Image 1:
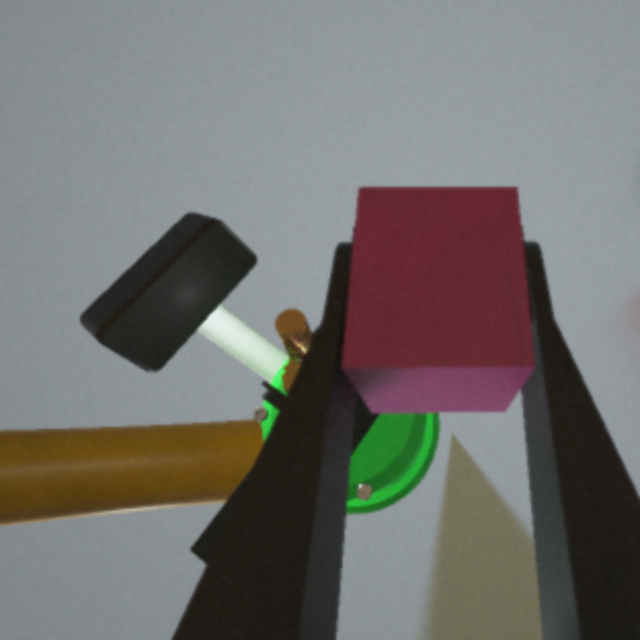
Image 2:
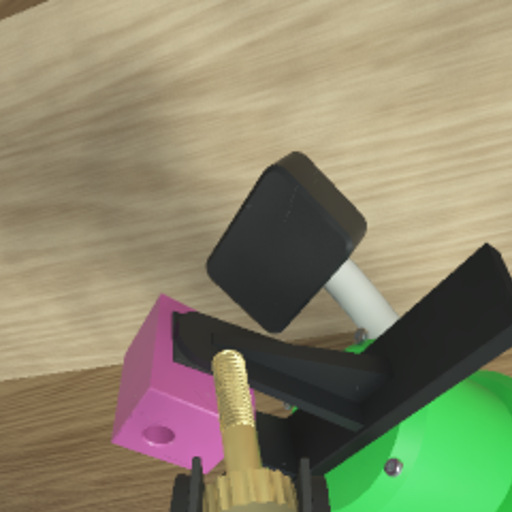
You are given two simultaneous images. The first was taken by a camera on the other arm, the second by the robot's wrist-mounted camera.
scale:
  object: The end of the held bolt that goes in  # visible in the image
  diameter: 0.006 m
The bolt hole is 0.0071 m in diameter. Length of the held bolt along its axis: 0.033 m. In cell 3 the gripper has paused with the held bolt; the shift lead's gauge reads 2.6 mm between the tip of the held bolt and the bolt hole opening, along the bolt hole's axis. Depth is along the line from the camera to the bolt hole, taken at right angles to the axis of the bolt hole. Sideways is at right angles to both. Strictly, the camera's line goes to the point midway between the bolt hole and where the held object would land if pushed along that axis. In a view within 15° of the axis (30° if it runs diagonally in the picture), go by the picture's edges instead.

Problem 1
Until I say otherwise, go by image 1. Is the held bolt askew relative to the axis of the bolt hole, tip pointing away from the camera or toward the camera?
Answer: away
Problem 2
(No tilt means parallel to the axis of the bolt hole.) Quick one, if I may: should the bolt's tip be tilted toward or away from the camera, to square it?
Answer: Toward
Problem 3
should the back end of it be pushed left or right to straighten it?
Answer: right
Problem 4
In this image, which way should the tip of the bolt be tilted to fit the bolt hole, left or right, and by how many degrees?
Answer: Left, 6 degrees
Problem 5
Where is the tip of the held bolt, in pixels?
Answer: (290, 321)
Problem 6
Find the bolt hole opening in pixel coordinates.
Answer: (452, 316)
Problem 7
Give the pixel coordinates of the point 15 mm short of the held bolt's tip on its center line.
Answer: (303, 352)
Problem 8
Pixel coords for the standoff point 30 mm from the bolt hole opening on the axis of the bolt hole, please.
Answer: (449, 362)
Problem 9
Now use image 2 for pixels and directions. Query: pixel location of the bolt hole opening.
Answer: (158, 436)
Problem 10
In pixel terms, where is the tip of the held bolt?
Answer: (228, 361)
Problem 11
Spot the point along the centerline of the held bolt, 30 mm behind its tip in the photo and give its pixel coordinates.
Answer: (249, 505)
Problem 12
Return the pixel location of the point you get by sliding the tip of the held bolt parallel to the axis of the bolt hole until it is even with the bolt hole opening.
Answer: (228, 351)
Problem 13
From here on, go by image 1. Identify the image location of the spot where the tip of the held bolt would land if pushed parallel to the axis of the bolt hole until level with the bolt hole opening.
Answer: (286, 316)
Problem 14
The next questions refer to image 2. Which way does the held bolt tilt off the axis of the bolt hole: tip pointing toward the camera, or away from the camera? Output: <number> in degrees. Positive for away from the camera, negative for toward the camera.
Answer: 1
